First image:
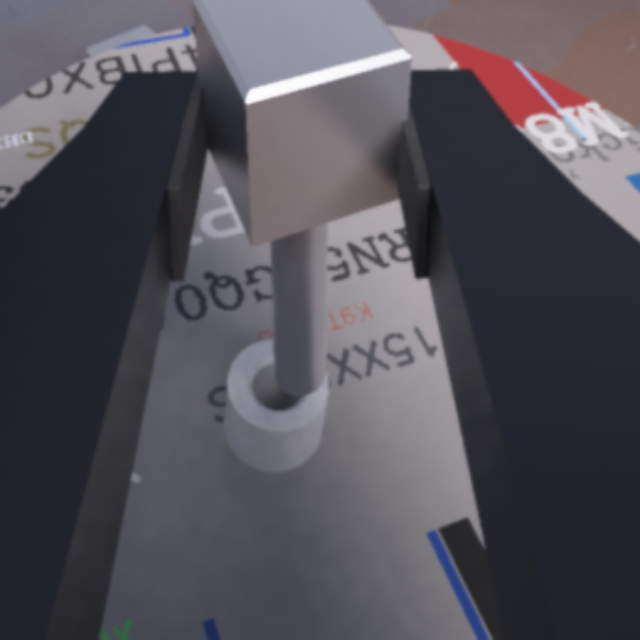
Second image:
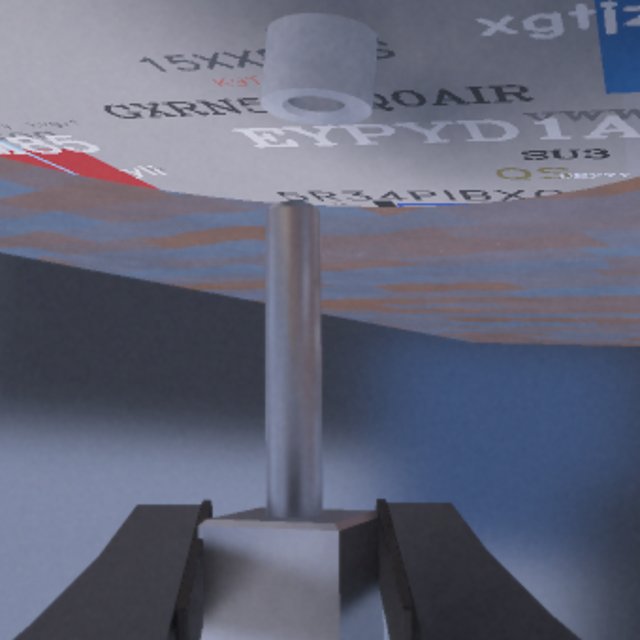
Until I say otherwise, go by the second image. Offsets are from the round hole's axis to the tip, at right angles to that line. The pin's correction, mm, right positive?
1.4 mm

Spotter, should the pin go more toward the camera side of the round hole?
No

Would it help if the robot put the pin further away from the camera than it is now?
Yes

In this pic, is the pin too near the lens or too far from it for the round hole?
Too near

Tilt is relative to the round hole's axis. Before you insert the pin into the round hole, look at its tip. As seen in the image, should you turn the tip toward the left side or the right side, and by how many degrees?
The right side, 5 degrees

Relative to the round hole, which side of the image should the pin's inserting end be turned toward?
Right

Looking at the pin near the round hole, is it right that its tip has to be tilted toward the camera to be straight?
Yes

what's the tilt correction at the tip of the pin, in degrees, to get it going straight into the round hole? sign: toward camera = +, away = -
+2°
